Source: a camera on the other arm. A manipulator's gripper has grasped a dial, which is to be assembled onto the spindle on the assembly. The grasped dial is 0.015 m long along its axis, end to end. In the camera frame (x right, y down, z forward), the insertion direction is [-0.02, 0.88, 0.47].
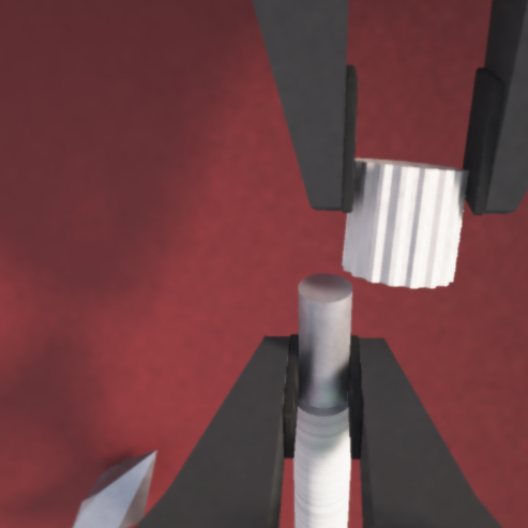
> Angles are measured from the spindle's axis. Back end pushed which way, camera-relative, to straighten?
Toward the camera.

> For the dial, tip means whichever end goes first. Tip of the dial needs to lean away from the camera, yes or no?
Yes

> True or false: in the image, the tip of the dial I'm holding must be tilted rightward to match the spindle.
True

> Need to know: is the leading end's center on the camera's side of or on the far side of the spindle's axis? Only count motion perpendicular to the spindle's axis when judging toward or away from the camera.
far side

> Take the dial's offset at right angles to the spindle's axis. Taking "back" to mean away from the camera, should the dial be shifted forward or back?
forward

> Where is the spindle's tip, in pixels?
(325, 287)

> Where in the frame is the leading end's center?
(396, 271)

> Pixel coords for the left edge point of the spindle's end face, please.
(298, 285)

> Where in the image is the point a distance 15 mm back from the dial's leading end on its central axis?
(409, 166)

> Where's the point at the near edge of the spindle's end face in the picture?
(322, 302)

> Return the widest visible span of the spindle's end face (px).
54 px

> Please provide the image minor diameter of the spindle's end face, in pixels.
29 px

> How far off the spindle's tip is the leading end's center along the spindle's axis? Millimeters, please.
2.4 mm

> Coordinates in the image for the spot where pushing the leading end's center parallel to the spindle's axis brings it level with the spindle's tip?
(395, 285)
